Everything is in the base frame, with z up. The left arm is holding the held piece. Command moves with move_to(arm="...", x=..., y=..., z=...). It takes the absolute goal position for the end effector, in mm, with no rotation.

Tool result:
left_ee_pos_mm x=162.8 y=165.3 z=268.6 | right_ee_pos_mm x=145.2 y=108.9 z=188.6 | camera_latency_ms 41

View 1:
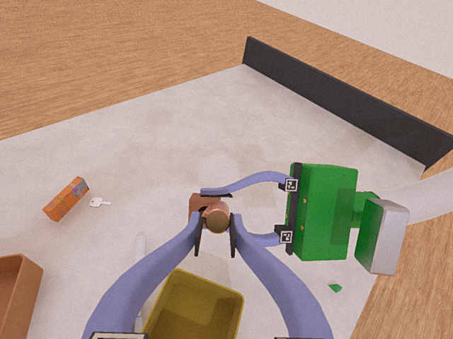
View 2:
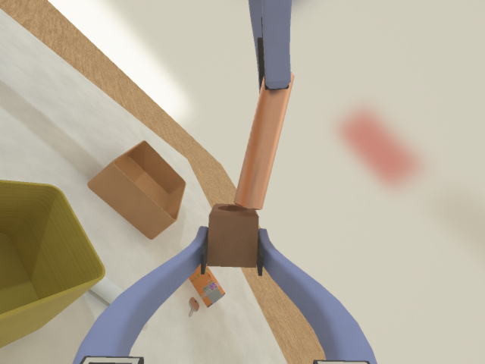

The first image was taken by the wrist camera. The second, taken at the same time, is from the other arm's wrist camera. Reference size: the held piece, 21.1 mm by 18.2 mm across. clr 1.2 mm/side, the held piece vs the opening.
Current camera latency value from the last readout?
41 ms

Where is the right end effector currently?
x=145.2 y=108.9 z=188.6
